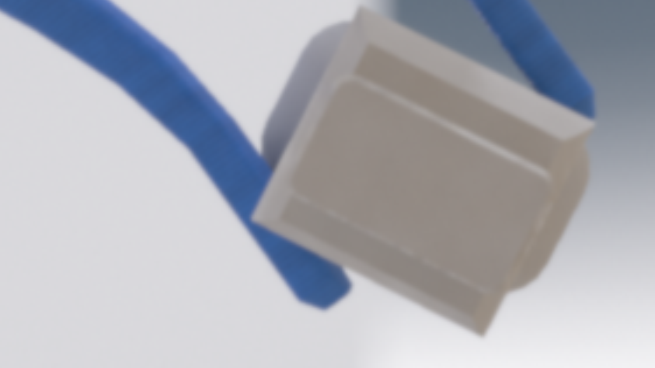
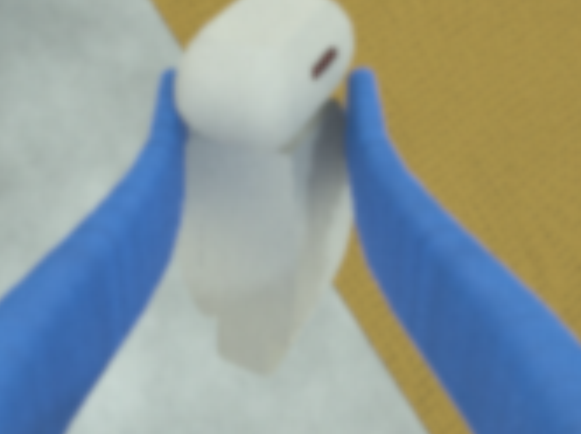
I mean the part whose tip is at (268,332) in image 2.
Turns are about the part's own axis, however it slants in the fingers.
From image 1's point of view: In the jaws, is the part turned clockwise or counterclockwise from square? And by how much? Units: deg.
Counterclockwise, 27°
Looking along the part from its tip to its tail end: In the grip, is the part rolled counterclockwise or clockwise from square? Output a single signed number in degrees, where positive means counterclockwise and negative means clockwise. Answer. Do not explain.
27
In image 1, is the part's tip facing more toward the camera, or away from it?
Toward
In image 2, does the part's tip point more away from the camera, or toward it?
Away
